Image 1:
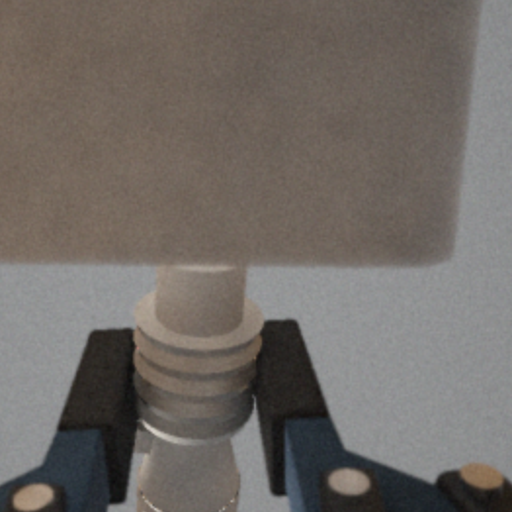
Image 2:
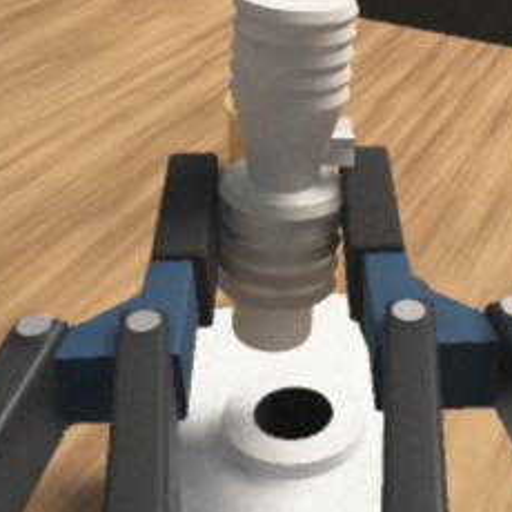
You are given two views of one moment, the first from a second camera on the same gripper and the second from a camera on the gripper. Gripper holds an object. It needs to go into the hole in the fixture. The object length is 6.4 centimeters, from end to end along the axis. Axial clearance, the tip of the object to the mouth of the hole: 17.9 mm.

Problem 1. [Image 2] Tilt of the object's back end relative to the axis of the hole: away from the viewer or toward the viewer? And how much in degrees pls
Away, 2°

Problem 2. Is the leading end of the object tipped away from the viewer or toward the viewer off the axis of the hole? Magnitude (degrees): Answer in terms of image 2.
Toward, 2°

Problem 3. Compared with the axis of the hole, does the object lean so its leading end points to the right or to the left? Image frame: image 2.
Left

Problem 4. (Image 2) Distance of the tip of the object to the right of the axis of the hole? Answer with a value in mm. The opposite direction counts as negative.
-3.3

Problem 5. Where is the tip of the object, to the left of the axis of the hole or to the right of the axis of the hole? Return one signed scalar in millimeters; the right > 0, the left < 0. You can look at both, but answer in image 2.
-3.3

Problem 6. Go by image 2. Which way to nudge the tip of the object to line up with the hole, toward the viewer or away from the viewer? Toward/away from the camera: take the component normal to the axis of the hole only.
Toward

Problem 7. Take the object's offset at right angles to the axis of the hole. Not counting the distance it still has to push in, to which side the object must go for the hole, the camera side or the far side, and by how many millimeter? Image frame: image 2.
To the camera side, 2.3 mm.
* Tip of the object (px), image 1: x=202, y=252
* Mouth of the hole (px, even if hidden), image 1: x=173, y=146
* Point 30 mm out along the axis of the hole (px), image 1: x=186, y=326
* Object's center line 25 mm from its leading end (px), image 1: x=195, y=379
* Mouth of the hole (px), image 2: x=293, y=412
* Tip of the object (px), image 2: x=271, y=330
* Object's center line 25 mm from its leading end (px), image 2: x=280, y=211
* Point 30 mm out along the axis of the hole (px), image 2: x=286, y=281
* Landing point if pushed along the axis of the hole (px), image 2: x=275, y=405
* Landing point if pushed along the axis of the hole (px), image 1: x=196, y=142

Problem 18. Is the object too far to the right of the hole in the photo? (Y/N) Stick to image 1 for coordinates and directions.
Y

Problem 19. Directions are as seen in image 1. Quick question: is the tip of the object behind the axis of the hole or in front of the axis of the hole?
Behind

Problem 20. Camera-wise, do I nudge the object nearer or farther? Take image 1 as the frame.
nearer
